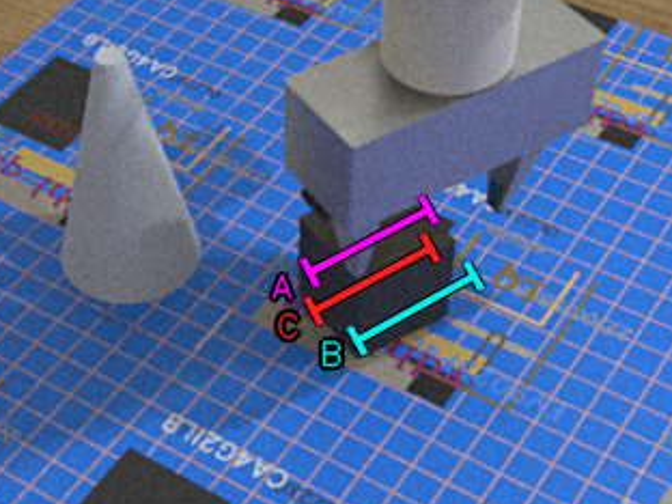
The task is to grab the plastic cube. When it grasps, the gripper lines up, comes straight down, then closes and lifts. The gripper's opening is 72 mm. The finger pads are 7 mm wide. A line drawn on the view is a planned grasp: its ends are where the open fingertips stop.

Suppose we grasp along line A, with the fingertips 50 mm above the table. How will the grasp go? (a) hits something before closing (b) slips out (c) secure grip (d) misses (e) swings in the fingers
c
